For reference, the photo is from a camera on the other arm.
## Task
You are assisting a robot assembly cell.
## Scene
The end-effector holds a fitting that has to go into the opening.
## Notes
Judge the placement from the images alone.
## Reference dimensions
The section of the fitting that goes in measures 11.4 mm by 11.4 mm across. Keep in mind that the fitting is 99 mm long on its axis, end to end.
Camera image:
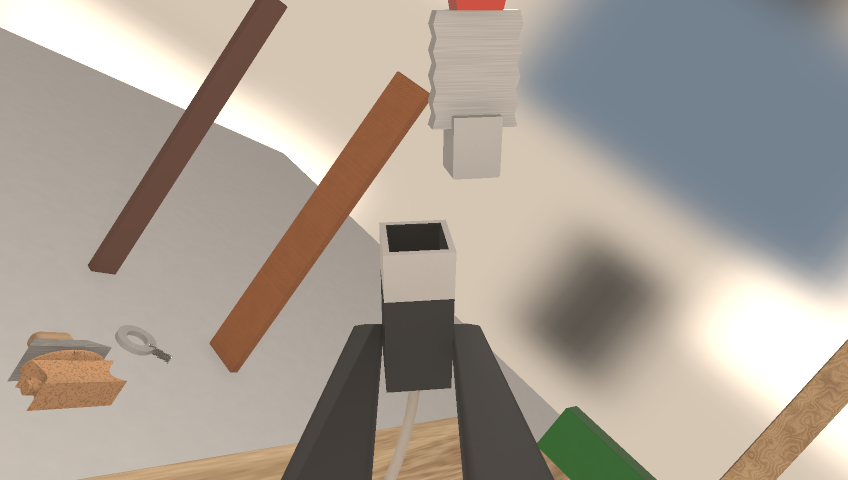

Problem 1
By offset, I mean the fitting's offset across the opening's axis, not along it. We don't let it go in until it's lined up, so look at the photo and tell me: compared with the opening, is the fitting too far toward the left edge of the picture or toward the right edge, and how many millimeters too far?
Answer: Toward the right edge, 12.5 mm

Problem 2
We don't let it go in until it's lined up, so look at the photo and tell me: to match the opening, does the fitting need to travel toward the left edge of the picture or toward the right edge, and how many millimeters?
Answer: Toward the left edge, 12.5 mm

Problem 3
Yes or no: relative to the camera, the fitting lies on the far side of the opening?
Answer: Yes

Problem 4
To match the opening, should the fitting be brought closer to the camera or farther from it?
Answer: Closer

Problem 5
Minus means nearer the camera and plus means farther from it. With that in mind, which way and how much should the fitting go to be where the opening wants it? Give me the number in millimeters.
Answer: -13.3 mm

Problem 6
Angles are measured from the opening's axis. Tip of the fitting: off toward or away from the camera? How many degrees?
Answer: Toward, 6°
